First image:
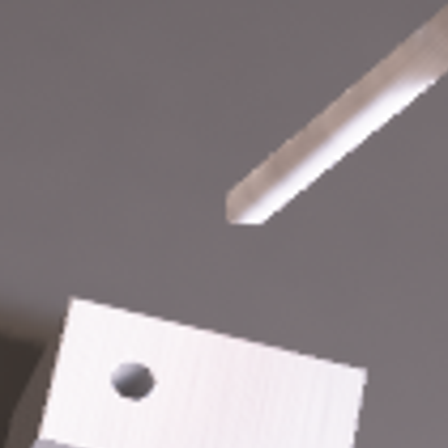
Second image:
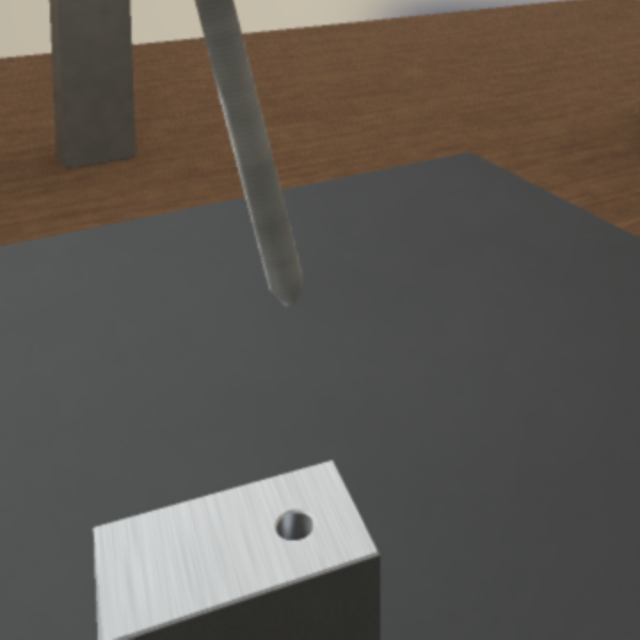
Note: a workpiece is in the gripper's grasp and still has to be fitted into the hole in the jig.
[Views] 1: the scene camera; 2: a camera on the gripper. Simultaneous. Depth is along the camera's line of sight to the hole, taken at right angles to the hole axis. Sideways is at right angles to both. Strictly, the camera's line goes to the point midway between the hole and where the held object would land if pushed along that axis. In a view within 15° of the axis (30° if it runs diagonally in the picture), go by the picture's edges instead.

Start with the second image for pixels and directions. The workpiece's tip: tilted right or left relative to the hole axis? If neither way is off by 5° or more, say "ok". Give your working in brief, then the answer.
Tip at (291, 301)
30 mm back along its center line: (237, 92)
If it were straight, that would be at (288, 81)
The difference has a component of 50.2 px left
At about 7.89 px/mm, that's 50.2 / 7.89 = 6.4 mm
Its rear end leans asin(6.4 / 30) = 12° that way, so its tip points right
=> right

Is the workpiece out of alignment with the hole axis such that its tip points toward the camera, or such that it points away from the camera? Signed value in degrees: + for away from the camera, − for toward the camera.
3

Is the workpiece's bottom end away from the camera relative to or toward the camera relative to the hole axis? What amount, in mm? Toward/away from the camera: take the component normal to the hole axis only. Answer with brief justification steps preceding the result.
The second image: tip at (291, 301), hole at (295, 524)
The first image: tip at (233, 216), hole at (133, 379)
Let g be the gap along the axis, d the offset away from the second image's camera, and s the offset to the right in the second image
s ≈ -0.1 mm
In the second image it looks 24.8 mm out along the axis: 0.77 g + 0.64 d = 24.8
In the first image it looks 20.2 mm out along the axis: 0.5 g - 0.87 d - 0.01 s = 20.2
Solving: g = 34.9 mm, d = -3.2 mm
=> toward, 3.2 mm
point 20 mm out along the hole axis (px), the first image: (180, 302)
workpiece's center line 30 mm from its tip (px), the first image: (399, 78)
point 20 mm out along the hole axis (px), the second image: (293, 391)
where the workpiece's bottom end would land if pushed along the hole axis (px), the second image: (294, 542)
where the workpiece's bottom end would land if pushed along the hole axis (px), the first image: (146, 359)
